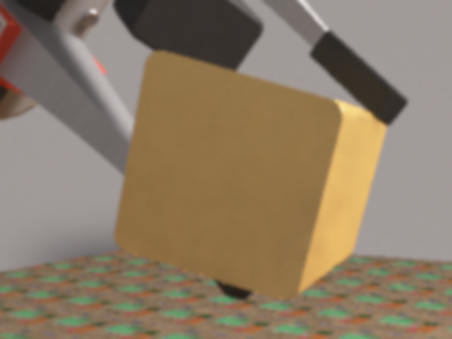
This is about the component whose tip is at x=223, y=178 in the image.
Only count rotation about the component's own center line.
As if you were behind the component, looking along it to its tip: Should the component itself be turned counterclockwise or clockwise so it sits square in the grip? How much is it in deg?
counterclockwise, 25 degrees
